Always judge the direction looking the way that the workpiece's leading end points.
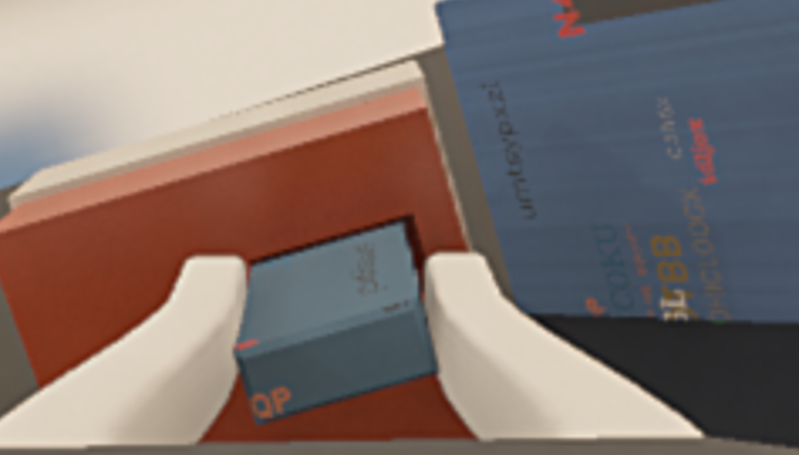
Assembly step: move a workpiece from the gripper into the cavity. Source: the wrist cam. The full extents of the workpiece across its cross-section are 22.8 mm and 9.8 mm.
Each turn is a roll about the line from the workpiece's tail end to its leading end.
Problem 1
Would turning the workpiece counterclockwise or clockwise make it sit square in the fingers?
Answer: Clockwise

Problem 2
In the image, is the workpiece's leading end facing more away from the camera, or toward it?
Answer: Away
